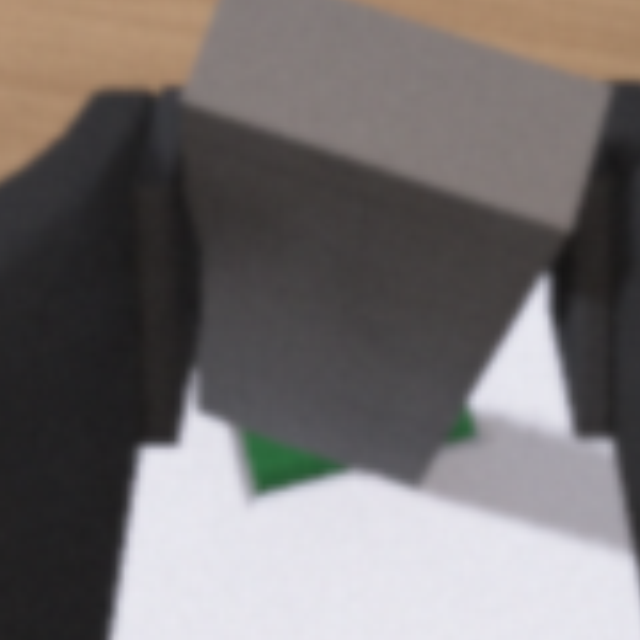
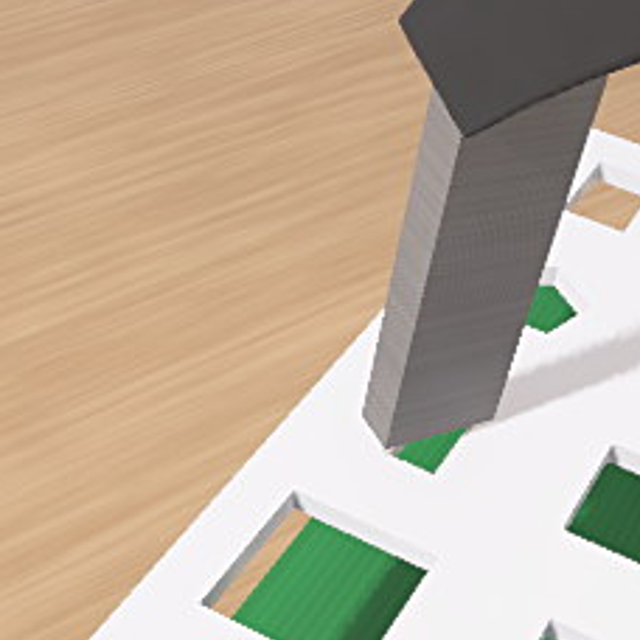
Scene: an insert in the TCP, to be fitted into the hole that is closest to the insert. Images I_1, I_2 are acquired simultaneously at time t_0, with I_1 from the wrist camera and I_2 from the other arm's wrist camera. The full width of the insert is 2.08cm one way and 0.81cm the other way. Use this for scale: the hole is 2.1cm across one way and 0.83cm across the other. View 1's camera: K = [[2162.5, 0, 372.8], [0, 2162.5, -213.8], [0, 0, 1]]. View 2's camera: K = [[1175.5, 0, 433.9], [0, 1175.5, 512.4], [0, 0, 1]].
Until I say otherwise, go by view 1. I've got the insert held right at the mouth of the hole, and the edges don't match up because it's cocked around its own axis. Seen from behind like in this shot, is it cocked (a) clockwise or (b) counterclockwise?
a
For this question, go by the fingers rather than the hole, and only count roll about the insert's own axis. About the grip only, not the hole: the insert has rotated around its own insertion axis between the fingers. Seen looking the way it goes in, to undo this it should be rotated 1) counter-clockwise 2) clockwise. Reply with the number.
1
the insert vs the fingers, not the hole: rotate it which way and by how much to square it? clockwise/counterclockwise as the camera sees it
counterclockwise, 18.9°
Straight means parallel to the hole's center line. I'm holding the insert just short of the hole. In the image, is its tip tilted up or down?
Up
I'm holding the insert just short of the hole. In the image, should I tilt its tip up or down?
Down
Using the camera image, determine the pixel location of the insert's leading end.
(320, 407)
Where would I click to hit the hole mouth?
(357, 419)
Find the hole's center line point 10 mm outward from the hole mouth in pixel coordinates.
(354, 391)
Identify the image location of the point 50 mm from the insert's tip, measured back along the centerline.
(351, 282)
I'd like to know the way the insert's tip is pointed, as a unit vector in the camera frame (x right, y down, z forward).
[-0.06, 0.43, 0.90]
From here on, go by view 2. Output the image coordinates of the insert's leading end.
(428, 417)
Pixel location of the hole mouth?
(441, 421)
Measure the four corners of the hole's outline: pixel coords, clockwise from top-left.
(448, 375), (490, 393), (434, 470), (389, 450)
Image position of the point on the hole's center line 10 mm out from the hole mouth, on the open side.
(447, 377)
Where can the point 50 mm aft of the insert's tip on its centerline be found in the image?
(502, 151)
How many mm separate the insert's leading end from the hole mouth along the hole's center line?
3 mm
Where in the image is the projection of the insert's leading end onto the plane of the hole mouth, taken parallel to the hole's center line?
(426, 429)
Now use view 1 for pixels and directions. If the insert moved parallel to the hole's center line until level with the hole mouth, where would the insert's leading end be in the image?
(321, 415)
